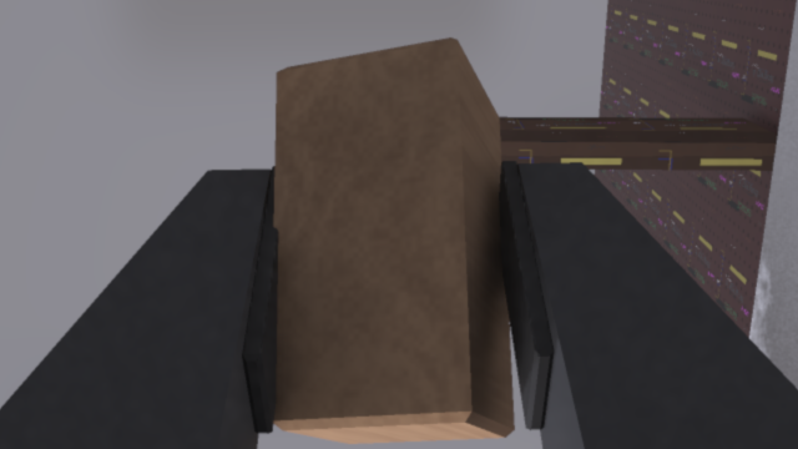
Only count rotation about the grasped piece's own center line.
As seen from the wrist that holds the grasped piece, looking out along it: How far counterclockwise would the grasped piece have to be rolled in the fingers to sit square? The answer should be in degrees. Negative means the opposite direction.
-18
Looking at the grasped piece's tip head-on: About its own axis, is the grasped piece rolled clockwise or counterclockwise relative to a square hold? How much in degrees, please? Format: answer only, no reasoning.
Clockwise, 18°
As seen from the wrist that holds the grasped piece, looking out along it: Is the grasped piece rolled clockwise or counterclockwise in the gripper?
Counterclockwise
